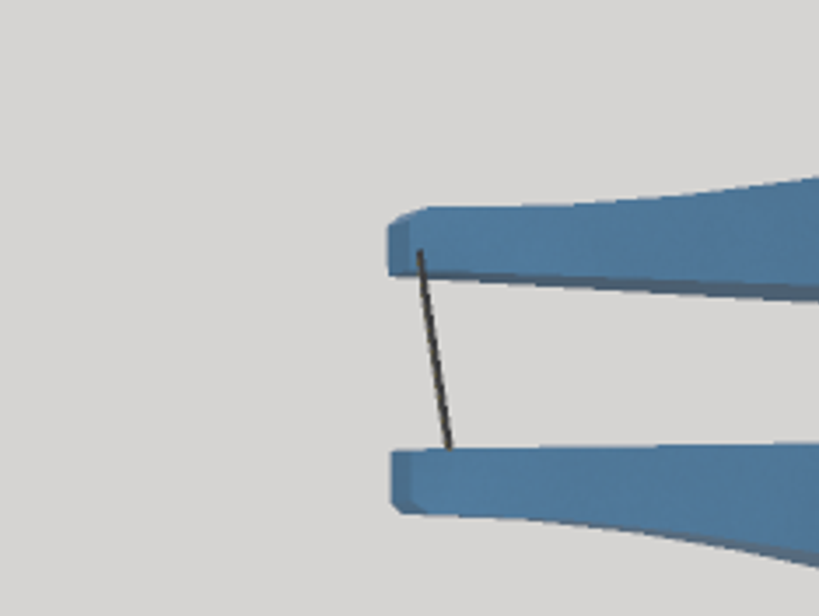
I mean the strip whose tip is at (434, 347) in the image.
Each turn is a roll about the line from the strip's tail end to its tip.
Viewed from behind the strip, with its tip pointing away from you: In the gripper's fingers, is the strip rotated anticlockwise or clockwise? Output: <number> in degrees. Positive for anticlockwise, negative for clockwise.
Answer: -8
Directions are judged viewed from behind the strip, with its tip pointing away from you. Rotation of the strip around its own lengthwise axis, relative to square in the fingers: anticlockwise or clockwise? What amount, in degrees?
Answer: 8° clockwise
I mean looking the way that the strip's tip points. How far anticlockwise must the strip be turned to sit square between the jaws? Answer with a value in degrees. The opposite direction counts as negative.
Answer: 8
